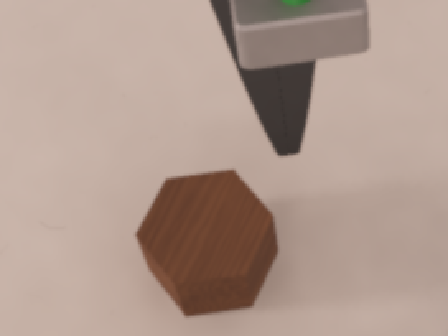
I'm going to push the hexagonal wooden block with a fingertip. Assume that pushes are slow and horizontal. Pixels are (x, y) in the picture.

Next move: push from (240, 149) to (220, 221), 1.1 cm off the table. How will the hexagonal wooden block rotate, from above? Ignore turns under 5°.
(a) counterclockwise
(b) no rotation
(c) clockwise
b

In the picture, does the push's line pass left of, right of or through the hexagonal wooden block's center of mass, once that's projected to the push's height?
Through it

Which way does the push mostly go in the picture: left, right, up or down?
down
